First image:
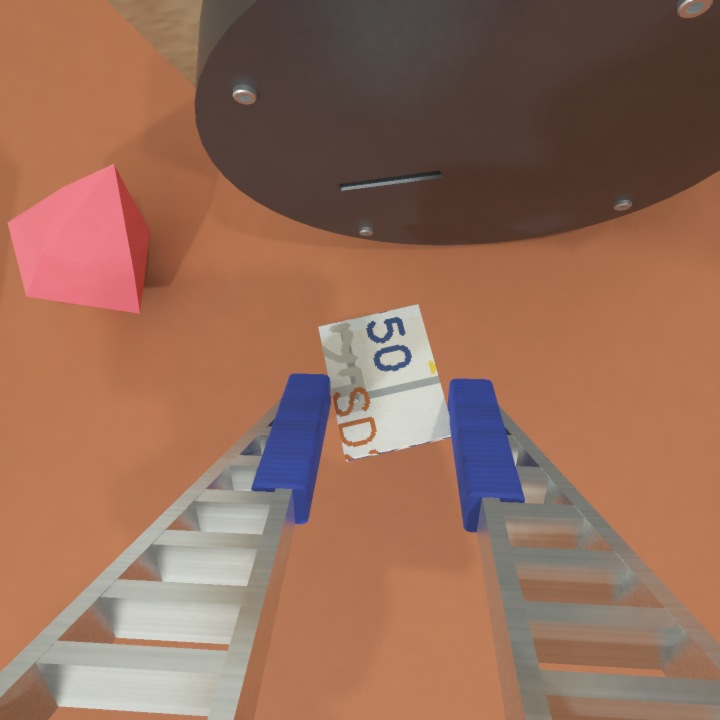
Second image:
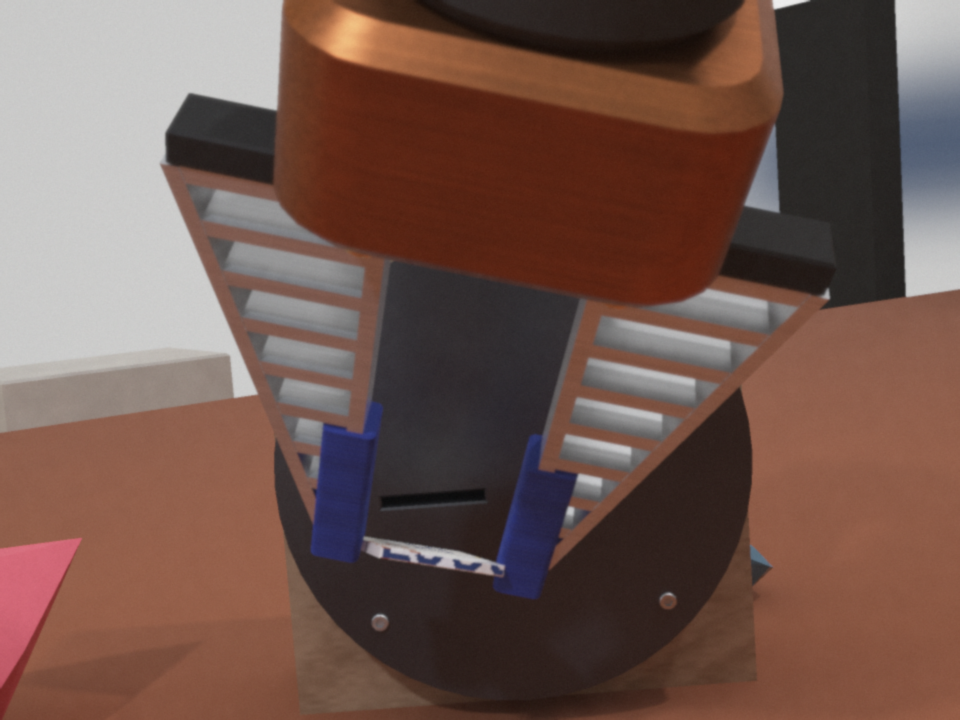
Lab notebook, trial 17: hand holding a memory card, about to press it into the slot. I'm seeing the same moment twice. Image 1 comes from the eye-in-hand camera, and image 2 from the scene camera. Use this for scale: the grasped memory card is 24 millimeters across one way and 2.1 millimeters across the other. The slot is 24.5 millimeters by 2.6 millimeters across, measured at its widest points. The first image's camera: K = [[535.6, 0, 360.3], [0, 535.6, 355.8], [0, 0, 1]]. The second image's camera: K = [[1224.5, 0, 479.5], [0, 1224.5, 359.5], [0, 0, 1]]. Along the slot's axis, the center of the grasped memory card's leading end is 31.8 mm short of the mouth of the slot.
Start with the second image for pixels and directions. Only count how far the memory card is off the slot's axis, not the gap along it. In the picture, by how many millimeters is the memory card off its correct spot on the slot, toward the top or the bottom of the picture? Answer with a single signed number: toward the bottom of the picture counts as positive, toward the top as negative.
+3 mm
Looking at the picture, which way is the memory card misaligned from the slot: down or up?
Down
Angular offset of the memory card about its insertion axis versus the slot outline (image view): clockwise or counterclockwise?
clockwise
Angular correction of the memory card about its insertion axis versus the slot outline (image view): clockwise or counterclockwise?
counterclockwise
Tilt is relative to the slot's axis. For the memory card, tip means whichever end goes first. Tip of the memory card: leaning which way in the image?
Left
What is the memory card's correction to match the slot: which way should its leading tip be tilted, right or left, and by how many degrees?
Right, 16.1 degrees
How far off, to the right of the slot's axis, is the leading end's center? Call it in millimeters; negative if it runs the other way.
-5
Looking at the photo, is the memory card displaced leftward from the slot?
Yes
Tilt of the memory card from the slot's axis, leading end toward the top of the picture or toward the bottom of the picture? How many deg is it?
Down, 9.7°
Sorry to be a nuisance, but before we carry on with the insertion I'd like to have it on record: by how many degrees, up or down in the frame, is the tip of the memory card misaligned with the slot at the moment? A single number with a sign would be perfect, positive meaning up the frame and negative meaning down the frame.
-9.7°
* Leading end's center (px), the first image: [368, 316]
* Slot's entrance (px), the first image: [388, 181]
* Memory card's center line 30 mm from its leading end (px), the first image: [398, 439]
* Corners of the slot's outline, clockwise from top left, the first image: [338, 185], [439, 171], [441, 176], [342, 189]
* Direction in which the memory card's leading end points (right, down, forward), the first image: [-0.21, -0.91, 0.35]
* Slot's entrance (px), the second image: [433, 499]
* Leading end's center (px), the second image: [404, 548]
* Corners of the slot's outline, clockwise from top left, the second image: [380, 498], [484, 490], [485, 500], [381, 508]
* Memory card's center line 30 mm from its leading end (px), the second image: [440, 560]
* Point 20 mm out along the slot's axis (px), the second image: [430, 519]
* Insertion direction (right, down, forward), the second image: [-0.01, -0.11, 0.99]
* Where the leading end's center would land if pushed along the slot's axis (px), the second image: [411, 513]
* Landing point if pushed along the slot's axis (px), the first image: [370, 188]
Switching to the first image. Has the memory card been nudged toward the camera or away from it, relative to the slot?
Away from it
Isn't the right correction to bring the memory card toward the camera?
Yes
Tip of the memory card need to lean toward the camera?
Yes
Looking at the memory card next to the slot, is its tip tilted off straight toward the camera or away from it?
Its tip is tilted off away from the camera.
